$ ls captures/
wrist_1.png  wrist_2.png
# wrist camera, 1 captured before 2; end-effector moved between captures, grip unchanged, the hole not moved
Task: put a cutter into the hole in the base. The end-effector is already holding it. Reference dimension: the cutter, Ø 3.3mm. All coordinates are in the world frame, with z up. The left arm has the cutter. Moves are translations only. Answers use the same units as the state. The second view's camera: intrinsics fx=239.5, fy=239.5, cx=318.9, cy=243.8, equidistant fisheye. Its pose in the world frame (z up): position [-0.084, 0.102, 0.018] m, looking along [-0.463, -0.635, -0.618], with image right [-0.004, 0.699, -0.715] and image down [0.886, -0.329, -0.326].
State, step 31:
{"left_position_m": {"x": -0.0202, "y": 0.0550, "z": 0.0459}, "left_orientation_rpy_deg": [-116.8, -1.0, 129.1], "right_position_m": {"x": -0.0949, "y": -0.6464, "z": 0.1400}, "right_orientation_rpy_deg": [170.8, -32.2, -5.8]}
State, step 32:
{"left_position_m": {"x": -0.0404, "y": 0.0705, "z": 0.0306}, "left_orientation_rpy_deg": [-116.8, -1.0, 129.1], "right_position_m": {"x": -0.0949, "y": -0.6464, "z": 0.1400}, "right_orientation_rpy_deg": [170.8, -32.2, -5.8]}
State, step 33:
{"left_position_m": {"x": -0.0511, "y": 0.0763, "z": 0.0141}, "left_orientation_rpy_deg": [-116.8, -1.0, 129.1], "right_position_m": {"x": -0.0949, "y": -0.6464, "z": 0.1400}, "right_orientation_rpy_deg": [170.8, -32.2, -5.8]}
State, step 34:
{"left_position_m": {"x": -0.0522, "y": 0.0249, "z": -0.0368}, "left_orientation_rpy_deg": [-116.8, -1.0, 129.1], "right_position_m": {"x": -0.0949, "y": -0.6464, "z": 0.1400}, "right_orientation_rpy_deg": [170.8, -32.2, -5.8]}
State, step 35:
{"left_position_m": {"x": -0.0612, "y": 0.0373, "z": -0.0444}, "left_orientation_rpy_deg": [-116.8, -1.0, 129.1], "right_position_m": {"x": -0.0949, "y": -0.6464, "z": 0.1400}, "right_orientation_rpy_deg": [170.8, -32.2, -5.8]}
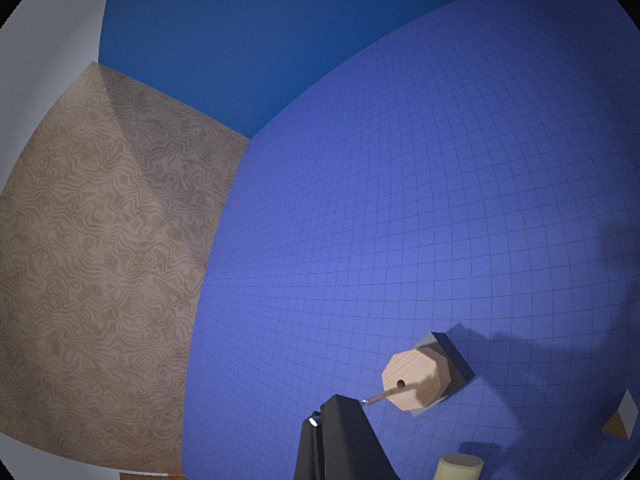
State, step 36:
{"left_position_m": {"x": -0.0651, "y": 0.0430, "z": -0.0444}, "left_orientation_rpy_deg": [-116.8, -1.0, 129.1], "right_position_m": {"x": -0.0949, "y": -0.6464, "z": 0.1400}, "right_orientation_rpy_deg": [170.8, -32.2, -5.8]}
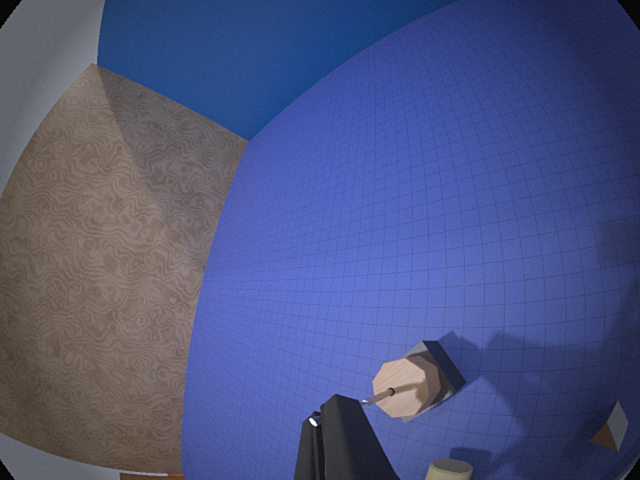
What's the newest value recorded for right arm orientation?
[170.8, -32.2, -5.8]
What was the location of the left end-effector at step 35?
{"x": -0.0612, "y": 0.0373, "z": -0.0444}
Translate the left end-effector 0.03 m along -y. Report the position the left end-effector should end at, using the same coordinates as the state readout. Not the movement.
{"x": -0.0651, "y": 0.0130, "z": -0.0444}
